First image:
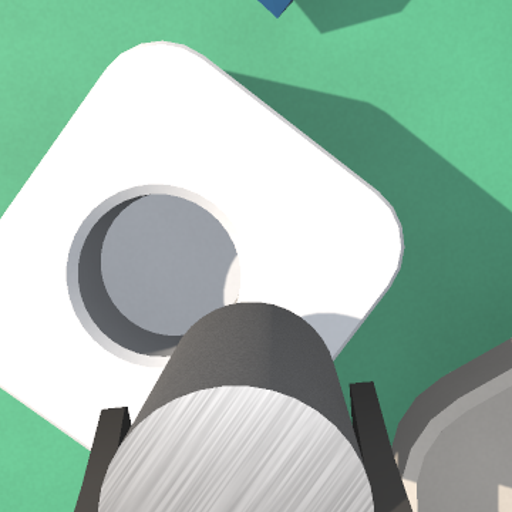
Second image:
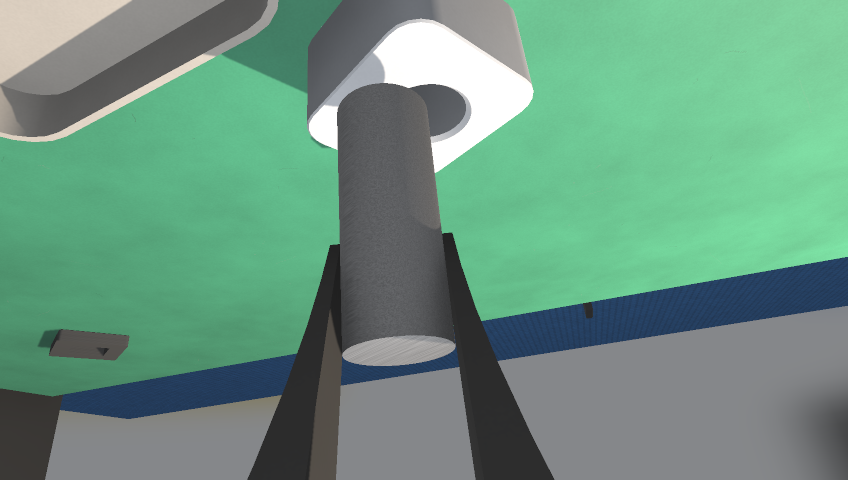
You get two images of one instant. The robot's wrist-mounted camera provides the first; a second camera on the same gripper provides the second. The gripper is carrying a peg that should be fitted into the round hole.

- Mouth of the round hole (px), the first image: (158, 277)
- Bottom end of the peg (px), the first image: (252, 386)
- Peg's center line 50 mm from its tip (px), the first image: (241, 480)
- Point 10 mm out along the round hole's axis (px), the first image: (151, 283)
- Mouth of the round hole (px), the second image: (427, 116)
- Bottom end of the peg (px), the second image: (382, 115)
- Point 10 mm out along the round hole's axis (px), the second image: (430, 143)
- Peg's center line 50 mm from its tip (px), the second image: (395, 292)
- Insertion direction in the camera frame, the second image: [-0.09, -0.89, 0.44]
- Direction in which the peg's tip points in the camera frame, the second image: [-0.09, -0.89, 0.44]
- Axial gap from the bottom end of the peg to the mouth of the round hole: 1.12 cm
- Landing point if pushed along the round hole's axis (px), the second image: (380, 83)
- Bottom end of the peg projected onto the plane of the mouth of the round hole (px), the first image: (253, 372)

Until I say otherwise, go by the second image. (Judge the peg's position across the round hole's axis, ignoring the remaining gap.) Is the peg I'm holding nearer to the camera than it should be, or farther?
It's nearer than it should be.

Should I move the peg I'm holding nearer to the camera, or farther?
I should move it farther.

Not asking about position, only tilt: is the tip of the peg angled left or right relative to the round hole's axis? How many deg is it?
0 degrees

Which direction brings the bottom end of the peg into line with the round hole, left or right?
Right

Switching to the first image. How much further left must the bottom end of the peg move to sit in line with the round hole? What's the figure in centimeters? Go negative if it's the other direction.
1.38

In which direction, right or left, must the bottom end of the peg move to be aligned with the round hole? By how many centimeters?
Left, 1.38 cm
